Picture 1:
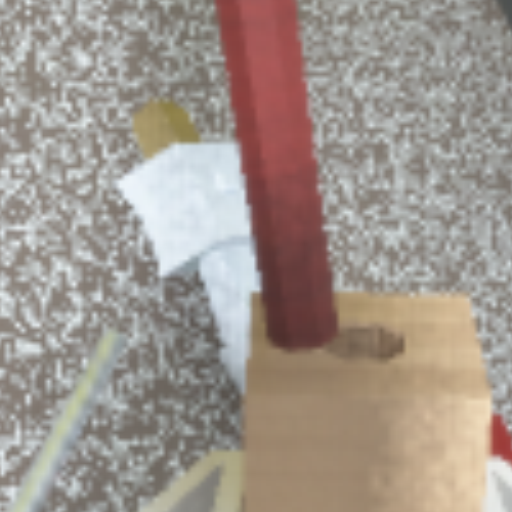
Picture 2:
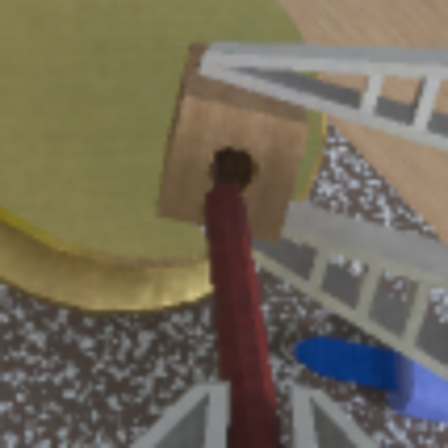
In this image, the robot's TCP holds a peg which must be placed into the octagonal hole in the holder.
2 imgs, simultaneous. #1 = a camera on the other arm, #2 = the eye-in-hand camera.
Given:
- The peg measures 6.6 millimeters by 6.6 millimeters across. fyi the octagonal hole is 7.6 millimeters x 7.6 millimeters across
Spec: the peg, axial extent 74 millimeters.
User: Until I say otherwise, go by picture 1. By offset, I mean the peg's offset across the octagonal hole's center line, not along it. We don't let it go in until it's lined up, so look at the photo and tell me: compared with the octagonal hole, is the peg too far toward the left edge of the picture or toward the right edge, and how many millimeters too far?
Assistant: Toward the left edge, 5.6 mm
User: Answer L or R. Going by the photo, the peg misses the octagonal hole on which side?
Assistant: L
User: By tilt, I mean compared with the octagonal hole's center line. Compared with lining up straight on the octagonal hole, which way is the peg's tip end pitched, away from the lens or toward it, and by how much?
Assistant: Away from the lens, 6°
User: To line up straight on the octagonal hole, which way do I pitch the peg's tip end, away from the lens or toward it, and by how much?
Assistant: Toward the lens, 6°
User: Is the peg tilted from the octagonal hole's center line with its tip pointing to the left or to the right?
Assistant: right
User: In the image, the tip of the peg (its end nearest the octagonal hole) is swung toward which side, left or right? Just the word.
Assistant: right
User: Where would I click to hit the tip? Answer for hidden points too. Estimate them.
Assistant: (302, 331)
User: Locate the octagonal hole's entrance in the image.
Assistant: (363, 340)
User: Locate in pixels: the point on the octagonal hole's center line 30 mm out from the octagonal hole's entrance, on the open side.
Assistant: (375, 25)
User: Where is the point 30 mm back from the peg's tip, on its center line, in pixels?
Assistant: (259, 27)
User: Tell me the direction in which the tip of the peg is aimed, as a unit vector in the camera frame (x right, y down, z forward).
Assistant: [0.13, 0.90, 0.42]
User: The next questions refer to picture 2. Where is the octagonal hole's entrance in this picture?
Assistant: (232, 170)
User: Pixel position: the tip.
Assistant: (224, 203)
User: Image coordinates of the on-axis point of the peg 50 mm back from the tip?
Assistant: (246, 380)
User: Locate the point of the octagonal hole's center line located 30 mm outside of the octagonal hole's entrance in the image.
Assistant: (234, 231)
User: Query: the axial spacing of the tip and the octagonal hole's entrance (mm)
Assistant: 0.8 mm
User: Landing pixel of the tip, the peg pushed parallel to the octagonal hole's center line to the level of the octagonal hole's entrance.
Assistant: (223, 201)
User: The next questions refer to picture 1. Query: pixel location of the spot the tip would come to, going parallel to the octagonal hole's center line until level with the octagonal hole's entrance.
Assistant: (302, 339)
